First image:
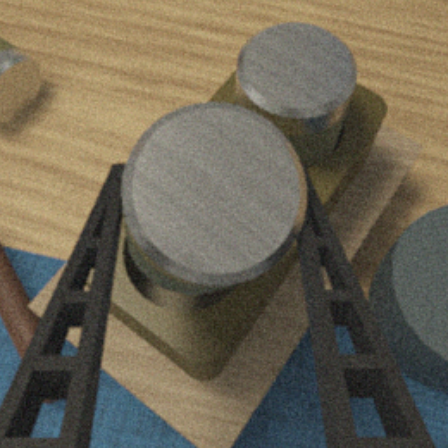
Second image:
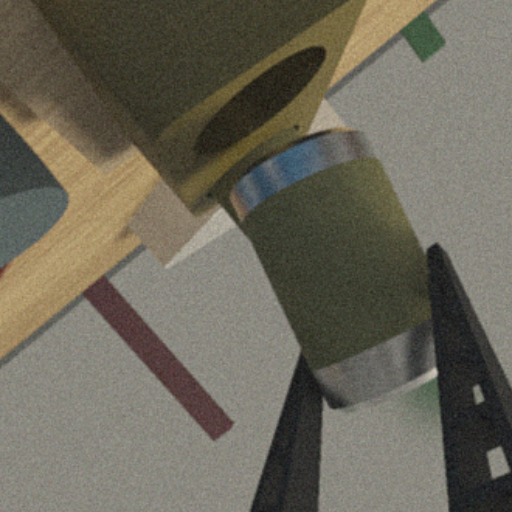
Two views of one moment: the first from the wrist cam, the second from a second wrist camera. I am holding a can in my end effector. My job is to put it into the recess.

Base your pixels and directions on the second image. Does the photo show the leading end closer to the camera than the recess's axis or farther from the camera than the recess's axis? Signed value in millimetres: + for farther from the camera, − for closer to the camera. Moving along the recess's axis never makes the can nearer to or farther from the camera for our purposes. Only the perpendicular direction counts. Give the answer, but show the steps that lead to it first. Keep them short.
The second image: leading end at [297, 162], recess at [261, 104]
The first image: leading end at [190, 229], recess at [186, 248]
Let g be the gap along the axis, d the offset away from the second image's camera, and s the offset to the right in the second image
s ≈ -1.8 mm
In the second image it looks 15.1 mm out along the axis: 0.97 g + 0.23 d = 15.1
In the first image it looks 4.9 mm out along the axis: 0.35 g + 0.8 d + 0.5 s = 4.9
Solving: g = 15.5 mm, d = 0.5 mm
Answer: +0.5
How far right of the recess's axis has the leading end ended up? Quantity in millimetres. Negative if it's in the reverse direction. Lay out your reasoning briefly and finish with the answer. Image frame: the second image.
Leading end at [297, 162], recess at [261, 104]
Gap along the axis ≈ 15.3 mm
Pushed straight in, it lands at [255, 109]
Its miss has a component of 7.8 px left
Scale that way ≈ 4.27 px/mm
Offset = 7.8 / 4.27 = 1.8 mm
Answer: -1.8
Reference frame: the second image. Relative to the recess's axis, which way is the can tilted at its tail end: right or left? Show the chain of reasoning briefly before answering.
Leading end at [297, 162]
50 mm back along its center line: [387, 352]
If it were straight, that would be at [423, 322]
The difference has a component of 44.8 px left
At about 4.09 px/mm, that's 44.8 / 4.09 = 11.0 mm
Its tail end leans asin(11.0 / 50) = 13° that way, so its leading end points right
Answer: Left
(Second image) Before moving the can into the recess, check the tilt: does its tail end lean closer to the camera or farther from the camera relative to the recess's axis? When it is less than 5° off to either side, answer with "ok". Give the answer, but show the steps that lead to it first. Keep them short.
If it were straight, the can would be seen about 83° from end-on
It's seen about 74° from end-on
Its tail end leans 83 - 74 = 9° closer to the camera, so its leading end points farther from the camera
Answer: Closer
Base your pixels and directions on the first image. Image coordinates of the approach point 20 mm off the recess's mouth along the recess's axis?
[182, 223]
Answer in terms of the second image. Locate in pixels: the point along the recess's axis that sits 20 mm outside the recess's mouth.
[315, 172]
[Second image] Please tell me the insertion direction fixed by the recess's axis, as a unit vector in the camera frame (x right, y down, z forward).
[-0.62, -0.78, -0.14]
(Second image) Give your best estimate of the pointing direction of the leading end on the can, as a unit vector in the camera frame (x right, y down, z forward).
[-0.43, -0.90, 0.02]
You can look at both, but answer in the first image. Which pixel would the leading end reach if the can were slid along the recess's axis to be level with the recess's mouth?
[192, 248]
